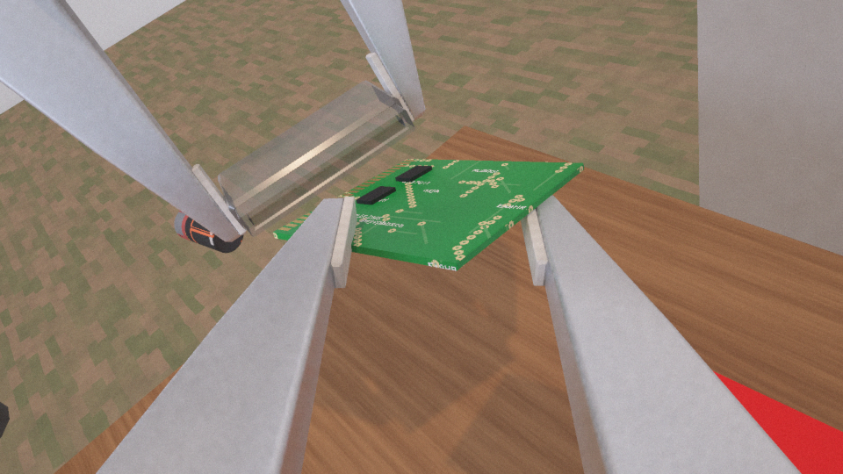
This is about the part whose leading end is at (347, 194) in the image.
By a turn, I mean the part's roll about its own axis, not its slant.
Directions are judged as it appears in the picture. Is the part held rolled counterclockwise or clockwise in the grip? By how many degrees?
counterclockwise, 17.4°
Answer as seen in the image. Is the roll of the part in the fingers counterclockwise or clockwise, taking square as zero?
counterclockwise
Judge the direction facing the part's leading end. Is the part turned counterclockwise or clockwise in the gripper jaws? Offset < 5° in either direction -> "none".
clockwise
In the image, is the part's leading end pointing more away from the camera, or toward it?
away
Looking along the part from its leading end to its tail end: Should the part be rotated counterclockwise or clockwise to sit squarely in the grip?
counterclockwise
